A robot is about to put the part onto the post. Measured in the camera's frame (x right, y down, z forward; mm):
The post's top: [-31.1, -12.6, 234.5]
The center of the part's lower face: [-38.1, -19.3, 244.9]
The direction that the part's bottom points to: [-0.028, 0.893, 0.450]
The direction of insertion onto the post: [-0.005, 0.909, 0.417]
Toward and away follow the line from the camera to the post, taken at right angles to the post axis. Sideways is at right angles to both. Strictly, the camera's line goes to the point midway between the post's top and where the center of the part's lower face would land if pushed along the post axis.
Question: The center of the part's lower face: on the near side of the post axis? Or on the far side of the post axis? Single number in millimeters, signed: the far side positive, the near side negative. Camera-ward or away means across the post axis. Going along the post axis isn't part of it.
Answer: +13.2

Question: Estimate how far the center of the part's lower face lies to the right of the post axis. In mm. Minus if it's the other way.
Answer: -5.1

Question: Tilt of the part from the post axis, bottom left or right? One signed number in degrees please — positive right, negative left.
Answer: -1.0
